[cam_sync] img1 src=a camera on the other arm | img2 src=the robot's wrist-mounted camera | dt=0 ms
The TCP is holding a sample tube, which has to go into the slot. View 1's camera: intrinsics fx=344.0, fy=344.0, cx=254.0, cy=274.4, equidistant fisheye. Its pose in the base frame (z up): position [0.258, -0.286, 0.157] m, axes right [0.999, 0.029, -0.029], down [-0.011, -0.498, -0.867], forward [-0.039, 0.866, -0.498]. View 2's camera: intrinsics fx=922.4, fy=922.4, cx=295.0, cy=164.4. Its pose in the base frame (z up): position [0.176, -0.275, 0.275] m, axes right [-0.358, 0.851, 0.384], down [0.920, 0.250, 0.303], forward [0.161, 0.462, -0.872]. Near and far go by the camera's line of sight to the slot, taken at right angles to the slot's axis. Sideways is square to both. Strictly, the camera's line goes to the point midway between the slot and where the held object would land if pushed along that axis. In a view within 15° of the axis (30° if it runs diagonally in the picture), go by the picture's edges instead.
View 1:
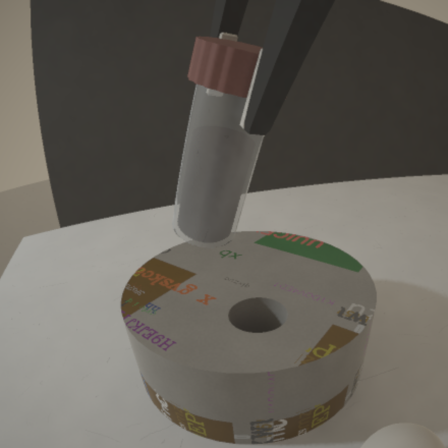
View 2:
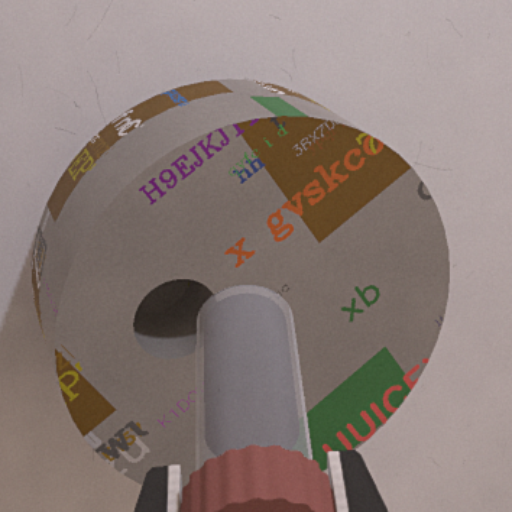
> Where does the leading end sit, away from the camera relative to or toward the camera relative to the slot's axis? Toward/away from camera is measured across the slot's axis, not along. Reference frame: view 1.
away

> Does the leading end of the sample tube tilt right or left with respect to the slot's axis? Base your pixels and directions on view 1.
left

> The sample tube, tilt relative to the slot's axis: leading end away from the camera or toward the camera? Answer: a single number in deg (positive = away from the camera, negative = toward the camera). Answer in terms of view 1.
14

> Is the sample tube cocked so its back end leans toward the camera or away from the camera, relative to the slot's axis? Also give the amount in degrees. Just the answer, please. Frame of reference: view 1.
toward, 14°
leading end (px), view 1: (203, 229)
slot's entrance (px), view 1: (258, 313)
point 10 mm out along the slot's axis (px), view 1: (257, 289)
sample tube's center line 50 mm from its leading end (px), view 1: (242, 64)
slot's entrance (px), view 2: (176, 319)
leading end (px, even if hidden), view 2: (244, 320)
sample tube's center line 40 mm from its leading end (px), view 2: (255, 476)
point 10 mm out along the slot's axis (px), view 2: (188, 339)
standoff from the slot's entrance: 31.9 mm
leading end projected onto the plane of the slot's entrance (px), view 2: (198, 258)
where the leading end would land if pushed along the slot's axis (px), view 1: (212, 314)

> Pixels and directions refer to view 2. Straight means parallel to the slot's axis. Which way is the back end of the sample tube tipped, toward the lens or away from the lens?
Away from the lens
